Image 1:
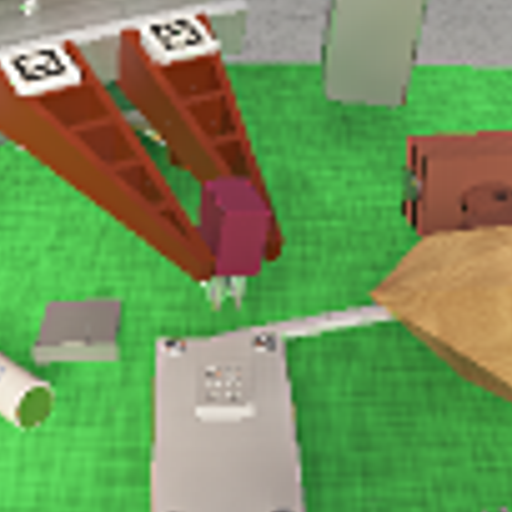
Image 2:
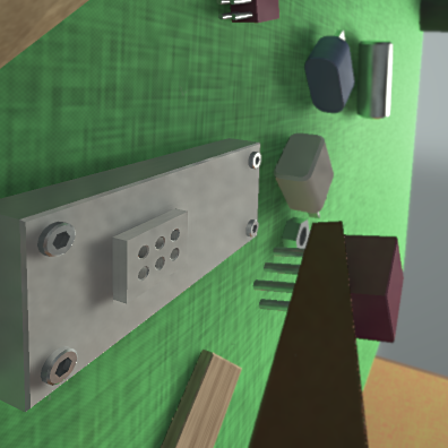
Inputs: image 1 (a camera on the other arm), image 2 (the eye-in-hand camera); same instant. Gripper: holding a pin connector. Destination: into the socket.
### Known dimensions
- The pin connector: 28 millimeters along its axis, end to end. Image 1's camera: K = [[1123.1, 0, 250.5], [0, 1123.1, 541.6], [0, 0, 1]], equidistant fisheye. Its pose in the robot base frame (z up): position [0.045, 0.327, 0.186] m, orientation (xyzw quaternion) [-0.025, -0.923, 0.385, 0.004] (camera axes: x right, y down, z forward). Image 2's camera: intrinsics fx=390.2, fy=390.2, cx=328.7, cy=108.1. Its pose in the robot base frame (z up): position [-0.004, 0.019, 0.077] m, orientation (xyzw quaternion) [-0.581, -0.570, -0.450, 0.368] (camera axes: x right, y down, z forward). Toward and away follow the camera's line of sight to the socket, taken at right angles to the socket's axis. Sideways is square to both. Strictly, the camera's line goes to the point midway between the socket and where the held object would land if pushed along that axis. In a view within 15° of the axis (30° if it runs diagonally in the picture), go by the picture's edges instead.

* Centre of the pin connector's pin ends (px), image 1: (220, 295)
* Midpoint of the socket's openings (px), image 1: (223, 383)
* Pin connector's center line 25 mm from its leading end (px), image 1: (234, 207)
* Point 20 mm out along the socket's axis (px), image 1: (221, 319)
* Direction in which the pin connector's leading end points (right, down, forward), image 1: [-0.15, 0.70, 0.70]
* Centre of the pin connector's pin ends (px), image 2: (268, 276)
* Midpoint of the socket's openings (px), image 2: (160, 253)
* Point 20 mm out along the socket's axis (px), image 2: (231, 271)
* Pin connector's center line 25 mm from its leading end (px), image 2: (379, 284)
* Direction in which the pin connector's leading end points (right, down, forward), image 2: [-0.94, 0.07, 0.32]
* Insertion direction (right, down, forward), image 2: [-0.94, -0.09, 0.32]
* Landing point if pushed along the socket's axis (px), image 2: (165, 250)
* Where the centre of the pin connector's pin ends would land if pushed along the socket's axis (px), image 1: (223, 387)
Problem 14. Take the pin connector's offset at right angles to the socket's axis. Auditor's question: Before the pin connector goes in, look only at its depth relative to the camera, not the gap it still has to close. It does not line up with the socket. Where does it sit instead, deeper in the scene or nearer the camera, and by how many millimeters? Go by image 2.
Deeper in the scene, 2 mm
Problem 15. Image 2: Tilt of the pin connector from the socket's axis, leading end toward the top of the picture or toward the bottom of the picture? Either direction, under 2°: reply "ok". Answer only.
Down
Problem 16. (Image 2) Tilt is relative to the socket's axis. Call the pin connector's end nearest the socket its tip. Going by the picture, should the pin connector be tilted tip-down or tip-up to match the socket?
tip-up
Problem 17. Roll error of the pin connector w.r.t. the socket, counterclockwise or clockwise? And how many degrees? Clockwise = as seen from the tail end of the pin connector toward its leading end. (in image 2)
Counterclockwise, 16°
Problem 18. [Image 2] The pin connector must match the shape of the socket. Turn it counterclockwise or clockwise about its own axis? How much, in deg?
Clockwise, 16°
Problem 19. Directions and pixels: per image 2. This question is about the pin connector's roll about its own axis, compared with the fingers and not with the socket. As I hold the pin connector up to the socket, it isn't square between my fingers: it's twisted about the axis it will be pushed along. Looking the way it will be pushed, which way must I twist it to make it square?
Counterclockwise
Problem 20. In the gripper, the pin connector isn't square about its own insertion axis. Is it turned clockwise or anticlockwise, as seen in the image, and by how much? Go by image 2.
clockwise, 12°
